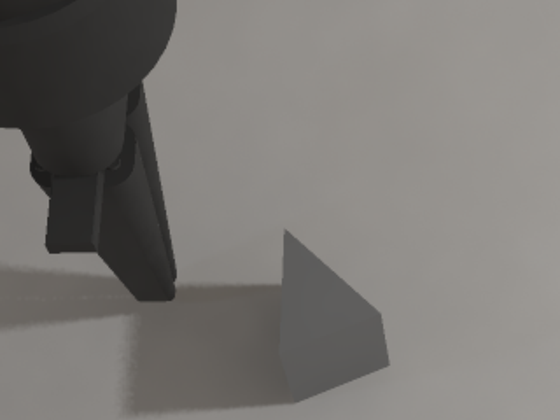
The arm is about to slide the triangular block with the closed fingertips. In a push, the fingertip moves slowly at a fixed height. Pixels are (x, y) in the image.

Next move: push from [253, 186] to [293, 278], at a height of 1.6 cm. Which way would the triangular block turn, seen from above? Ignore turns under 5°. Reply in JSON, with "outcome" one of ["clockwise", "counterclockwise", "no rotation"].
{"outcome": "no rotation"}
